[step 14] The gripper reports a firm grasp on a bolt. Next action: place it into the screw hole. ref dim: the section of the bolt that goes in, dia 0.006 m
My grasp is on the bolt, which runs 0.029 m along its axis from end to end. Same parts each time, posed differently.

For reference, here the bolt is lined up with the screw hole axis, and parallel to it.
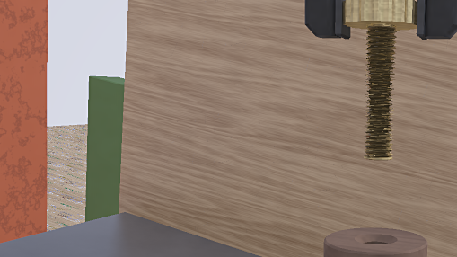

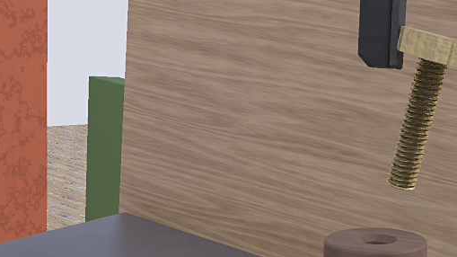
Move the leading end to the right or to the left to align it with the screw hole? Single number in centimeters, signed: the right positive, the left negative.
-0.46
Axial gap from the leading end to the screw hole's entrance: 1.13 cm
